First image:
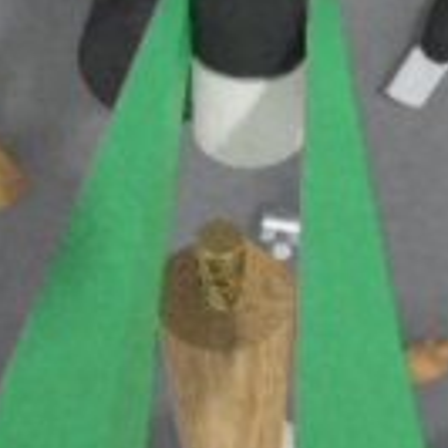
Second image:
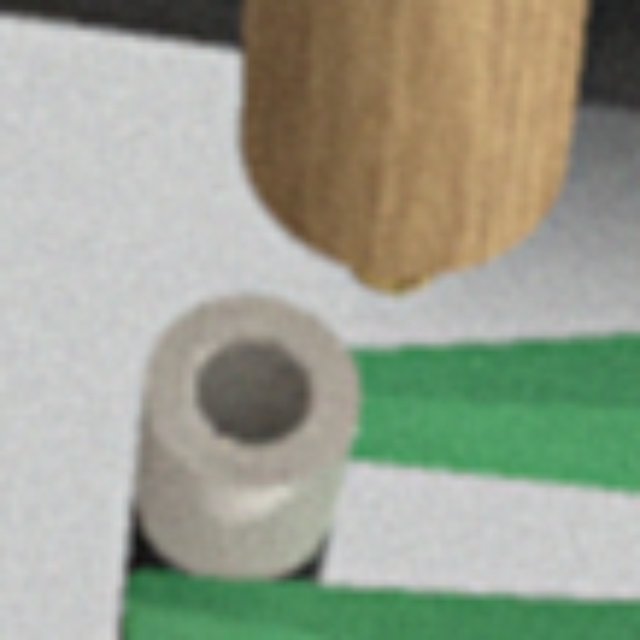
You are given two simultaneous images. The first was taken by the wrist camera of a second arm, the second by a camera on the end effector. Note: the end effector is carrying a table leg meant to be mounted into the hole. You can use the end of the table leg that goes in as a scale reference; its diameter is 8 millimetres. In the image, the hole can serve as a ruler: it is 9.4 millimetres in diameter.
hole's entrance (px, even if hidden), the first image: x=249, y=129
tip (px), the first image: x=220, y=237
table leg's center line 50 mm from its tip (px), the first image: x=228, y=395
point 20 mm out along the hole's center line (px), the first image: x=251, y=217
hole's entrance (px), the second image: x=251, y=389
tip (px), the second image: x=393, y=253
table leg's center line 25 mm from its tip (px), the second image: x=409, y=55
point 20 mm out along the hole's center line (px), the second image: x=273, y=254
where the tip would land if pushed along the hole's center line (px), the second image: x=370, y=354
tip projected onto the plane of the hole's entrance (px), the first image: x=216, y=168
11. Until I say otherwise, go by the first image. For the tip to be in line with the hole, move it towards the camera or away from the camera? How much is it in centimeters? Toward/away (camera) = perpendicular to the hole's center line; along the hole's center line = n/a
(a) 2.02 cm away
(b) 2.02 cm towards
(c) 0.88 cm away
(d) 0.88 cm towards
c
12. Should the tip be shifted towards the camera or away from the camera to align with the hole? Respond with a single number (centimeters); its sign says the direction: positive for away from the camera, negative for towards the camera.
0.88
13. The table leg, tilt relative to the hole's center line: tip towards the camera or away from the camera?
towards
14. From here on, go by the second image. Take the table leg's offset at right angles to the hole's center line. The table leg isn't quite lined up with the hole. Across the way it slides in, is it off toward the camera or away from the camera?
away
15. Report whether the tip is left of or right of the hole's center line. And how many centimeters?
right, 0.88 cm
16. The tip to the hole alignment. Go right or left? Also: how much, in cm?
left, 0.88 cm
